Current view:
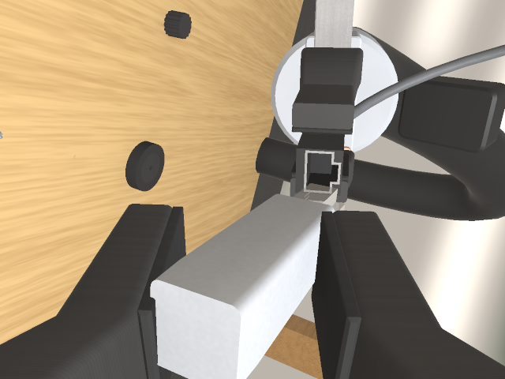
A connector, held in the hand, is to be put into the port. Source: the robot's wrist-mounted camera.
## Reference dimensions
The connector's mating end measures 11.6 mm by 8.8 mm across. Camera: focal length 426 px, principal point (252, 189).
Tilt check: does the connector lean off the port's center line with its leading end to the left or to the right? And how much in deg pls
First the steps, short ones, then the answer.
Leading end at (321, 208)
50 mm back along its center line: (216, 313)
If it were straight, that would be at (297, 368)
The difference has a component of 88.9 px to the left
At about 7.29 px/mm, that's 88.9 / 7.29 = 12.2 mm
Its tail end leans asin(12.2 / 50) = 14° that way, so its leading end points to the right
Answer: right, 14°
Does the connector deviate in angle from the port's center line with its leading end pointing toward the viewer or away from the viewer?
away
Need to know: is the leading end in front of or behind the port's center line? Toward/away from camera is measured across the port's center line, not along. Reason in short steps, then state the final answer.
Leading end at (321, 208), port at (318, 172)
Gap along the axis ≈ 30.5 mm
Pushed straight in, it lands at (327, 164)
Its miss has a component of 8.8 px toward the viewer
Scale that way ≈ 3.06 px/mm
Offset = 8.8 / 3.06 = 2.9 mm
Answer: in front
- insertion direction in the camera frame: [0.21, -0.39, 0.89]
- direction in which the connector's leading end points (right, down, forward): [0.43, -0.25, 0.87]
